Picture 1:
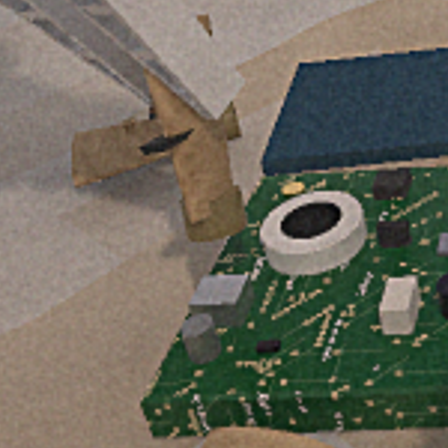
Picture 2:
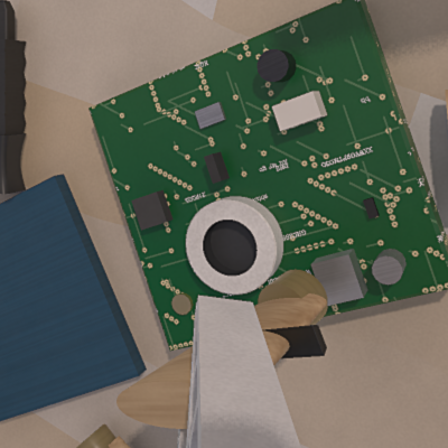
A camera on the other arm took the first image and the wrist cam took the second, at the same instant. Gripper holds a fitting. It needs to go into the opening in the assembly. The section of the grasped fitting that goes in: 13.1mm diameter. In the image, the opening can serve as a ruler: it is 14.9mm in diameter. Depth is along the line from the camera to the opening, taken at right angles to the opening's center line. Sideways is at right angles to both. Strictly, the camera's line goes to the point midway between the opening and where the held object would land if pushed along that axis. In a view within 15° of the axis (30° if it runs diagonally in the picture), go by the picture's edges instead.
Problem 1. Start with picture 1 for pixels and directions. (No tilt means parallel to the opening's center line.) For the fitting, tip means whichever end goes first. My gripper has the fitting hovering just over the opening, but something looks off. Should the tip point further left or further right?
Further right.
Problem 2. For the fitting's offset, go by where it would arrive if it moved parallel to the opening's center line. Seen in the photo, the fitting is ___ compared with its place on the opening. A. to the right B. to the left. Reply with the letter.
B
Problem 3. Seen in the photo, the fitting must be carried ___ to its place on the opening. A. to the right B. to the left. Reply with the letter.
A
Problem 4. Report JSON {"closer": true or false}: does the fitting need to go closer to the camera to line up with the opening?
{"closer": false}
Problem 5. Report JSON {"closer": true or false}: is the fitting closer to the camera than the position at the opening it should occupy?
{"closer": true}
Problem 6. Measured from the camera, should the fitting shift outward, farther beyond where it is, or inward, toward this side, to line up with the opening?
Outward
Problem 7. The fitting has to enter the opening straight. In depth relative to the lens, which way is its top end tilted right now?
Away from the lens
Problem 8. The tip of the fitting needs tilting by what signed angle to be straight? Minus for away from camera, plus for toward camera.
-19°
